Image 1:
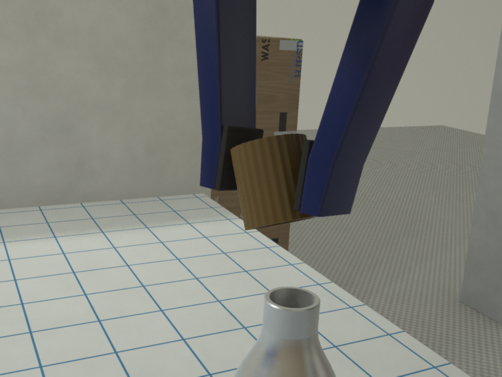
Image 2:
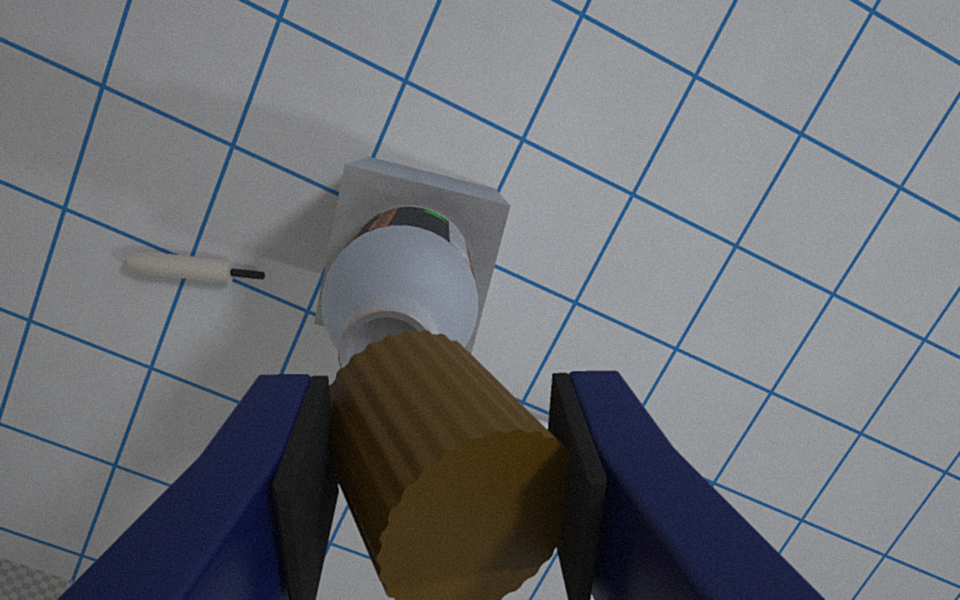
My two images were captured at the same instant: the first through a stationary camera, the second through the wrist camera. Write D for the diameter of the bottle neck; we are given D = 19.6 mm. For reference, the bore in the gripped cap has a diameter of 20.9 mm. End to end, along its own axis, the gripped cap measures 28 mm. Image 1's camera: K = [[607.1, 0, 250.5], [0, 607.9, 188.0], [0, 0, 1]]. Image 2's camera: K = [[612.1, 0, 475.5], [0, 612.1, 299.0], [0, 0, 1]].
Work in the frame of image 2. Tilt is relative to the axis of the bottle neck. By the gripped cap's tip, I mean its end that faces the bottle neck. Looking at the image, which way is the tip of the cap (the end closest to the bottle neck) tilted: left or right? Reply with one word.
left
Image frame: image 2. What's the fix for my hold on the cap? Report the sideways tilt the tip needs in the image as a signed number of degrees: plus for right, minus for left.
24°
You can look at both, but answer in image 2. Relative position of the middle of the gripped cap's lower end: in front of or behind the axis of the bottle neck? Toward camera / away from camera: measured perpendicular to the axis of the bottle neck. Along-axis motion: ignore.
In front
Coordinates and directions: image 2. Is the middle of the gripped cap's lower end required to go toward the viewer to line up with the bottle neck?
No
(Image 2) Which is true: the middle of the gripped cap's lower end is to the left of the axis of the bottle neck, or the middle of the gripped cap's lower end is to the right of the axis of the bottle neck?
Right
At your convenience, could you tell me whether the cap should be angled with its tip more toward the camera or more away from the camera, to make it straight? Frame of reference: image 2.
Away
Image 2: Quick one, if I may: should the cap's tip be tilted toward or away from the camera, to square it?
Away
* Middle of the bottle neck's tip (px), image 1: (292, 297)
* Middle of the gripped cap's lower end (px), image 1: (283, 223)
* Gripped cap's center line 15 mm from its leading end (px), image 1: (275, 179)
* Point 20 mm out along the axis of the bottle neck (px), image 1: (296, 243)
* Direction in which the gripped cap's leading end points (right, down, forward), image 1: [0.18, 0.98, -0.10]
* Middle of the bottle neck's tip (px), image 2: (387, 356)
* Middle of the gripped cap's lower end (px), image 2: (404, 408)
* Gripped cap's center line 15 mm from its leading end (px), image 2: (442, 464)
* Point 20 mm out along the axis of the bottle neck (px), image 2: (377, 399)
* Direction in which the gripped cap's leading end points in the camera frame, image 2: [-0.44, -0.36, 0.82]
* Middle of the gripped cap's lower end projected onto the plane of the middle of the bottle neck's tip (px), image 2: (412, 350)
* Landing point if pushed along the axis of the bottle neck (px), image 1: (278, 294)
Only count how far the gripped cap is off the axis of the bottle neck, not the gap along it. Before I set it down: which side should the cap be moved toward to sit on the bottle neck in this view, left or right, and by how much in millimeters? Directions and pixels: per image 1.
Right, 4.8 millimeters
